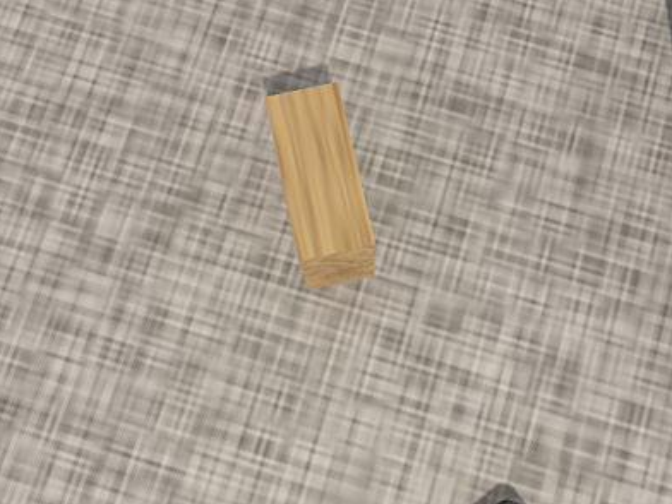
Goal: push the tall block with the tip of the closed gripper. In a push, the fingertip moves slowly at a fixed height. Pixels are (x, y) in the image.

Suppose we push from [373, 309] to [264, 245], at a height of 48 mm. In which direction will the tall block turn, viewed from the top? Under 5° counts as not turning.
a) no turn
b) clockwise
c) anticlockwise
b
